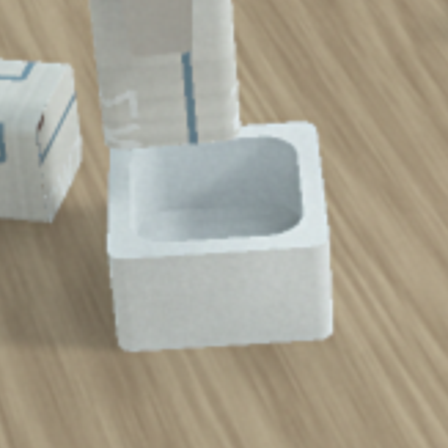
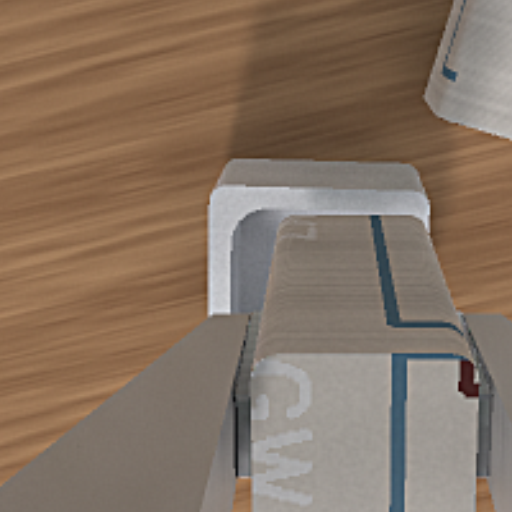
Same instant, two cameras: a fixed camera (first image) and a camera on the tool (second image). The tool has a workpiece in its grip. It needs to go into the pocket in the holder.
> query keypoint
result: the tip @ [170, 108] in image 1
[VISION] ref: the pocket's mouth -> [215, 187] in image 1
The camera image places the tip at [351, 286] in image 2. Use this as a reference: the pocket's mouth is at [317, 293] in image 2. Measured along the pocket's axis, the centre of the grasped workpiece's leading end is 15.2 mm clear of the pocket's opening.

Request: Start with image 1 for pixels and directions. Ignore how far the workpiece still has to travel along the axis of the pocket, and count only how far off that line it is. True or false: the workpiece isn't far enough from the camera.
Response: False
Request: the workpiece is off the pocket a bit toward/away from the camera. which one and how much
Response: away, 6.4 mm
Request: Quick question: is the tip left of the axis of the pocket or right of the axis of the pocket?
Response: left
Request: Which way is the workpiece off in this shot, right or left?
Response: It's off to the left.
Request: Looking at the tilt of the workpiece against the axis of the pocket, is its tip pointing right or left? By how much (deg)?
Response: 0°
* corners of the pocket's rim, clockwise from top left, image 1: [130, 145], [295, 134], [306, 233], [129, 244]
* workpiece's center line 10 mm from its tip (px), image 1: [166, 65]
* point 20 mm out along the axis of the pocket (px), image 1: [208, 102]
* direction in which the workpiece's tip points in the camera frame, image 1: [0.09, 0.84, 0.53]
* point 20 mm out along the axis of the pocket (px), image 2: [315, 337]
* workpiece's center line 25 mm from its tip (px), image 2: [356, 349]
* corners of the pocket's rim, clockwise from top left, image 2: [231, 207], [407, 212], [399, 376], [229, 371]
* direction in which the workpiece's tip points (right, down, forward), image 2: [0.00, -0.17, 0.99]
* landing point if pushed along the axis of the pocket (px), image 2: [350, 257]
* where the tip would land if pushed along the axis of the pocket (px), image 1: [176, 172]
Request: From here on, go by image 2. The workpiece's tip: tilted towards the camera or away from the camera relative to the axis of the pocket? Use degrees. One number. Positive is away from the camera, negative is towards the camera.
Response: 0
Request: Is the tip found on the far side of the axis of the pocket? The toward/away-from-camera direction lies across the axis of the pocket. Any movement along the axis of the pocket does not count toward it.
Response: no
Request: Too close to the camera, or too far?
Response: Too close.
